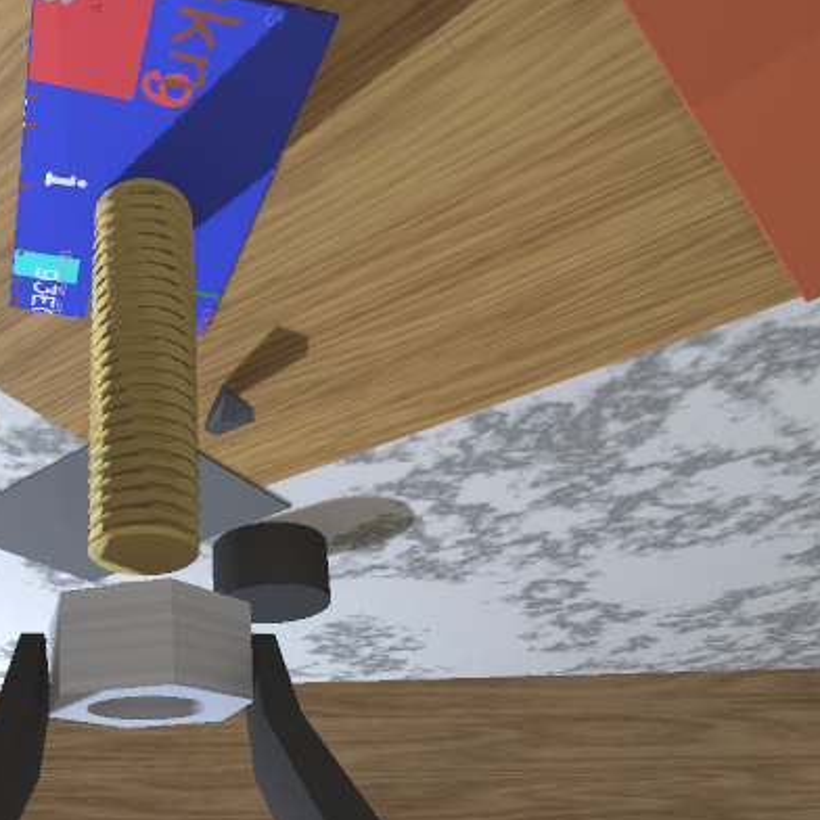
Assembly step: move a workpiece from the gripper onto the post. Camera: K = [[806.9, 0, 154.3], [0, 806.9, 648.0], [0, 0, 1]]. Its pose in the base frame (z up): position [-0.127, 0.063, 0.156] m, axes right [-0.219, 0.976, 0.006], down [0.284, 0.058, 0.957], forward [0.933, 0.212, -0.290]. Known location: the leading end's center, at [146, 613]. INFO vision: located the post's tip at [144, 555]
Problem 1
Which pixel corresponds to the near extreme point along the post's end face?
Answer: [144, 533]
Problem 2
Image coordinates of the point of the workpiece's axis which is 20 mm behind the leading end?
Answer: [147, 706]
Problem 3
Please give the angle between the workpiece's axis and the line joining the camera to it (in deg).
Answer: 72°
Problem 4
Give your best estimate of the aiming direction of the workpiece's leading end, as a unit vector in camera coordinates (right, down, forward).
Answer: [-0.02, -0.96, 0.27]
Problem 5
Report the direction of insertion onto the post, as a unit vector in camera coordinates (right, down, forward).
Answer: [-0.01, -0.96, 0.29]
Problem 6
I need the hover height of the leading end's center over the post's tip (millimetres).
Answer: 10.1 mm
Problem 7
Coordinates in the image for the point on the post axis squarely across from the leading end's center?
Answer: [144, 601]
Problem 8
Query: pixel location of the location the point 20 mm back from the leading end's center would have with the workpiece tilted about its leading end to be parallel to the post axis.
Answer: [146, 706]
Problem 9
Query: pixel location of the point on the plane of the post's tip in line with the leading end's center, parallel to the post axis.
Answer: [146, 569]
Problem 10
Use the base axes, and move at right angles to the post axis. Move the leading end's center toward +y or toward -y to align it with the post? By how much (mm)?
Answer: -y, 1.9 mm
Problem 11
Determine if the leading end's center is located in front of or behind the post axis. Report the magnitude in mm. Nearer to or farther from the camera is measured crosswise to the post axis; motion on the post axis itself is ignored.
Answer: Behind, 7.2 mm
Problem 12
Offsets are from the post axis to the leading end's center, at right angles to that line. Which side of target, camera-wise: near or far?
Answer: Far.
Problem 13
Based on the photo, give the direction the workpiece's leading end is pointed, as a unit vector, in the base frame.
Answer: [-0.02, -0.02, -1.00]
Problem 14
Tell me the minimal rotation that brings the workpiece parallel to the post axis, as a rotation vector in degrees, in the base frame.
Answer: [1, -1, 0]
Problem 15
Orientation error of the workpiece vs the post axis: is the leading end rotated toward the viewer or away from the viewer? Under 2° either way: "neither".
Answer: neither
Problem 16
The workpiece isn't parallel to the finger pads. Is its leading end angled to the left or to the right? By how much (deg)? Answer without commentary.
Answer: Left, 1°
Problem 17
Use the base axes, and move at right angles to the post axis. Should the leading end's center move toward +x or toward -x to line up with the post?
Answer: -x
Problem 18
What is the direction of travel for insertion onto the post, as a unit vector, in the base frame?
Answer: [0.00, 0.00, -1.00]
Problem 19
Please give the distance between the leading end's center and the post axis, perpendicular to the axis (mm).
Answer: 7.2 mm
